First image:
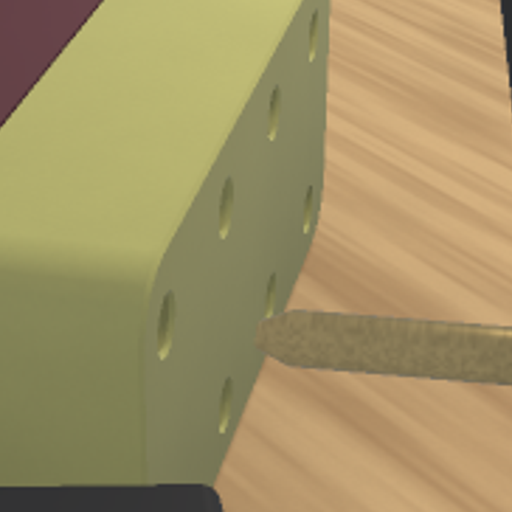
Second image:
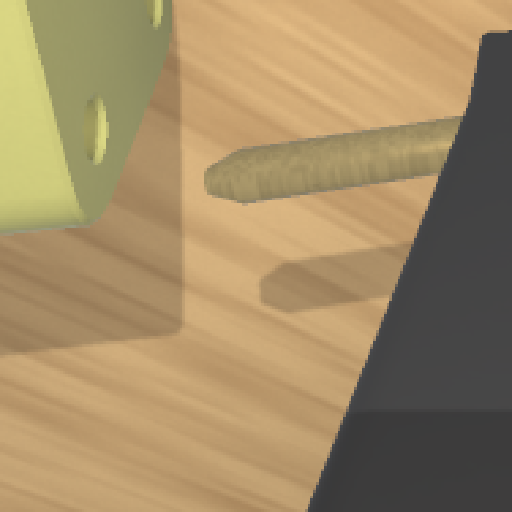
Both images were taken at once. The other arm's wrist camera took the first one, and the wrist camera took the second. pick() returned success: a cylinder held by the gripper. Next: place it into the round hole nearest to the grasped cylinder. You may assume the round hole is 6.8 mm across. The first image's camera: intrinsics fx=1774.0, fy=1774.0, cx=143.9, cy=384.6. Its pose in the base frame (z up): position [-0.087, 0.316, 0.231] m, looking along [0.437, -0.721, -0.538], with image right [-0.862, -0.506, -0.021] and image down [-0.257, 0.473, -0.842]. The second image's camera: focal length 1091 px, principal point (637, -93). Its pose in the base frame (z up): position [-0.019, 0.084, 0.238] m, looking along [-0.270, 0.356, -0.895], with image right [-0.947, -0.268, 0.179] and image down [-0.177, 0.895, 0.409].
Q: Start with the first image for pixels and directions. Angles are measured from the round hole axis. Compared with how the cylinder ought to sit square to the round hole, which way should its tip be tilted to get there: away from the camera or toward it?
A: Away from the camera

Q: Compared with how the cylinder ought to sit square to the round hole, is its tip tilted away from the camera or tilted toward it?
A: Toward it

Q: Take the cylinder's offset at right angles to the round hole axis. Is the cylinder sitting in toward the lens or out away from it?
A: in

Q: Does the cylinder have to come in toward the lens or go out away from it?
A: out
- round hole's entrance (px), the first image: (166, 324)
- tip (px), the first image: (257, 335)
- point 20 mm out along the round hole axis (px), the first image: (340, 345)
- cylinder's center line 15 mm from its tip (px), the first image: (395, 346)
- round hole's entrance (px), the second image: (95, 129)
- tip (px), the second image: (208, 181)
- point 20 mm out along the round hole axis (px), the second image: (280, 112)
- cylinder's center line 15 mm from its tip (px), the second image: (343, 161)
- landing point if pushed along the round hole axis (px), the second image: (97, 192)
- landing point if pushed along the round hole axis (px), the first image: (152, 322)
